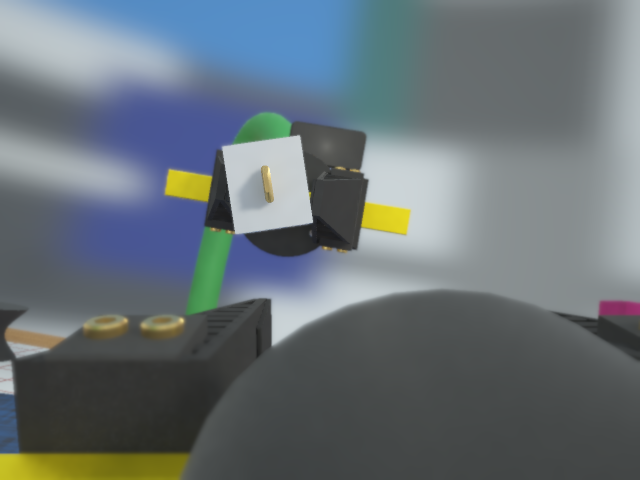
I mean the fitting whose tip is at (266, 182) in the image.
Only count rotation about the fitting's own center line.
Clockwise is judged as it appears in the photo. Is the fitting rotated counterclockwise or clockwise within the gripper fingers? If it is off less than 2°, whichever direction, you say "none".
counterclockwise
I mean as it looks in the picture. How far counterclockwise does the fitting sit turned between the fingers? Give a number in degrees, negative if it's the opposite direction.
18
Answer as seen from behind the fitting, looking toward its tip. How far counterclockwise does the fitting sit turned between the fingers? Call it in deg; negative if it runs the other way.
-18
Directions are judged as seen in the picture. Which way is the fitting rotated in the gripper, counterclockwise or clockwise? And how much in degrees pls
18° counterclockwise
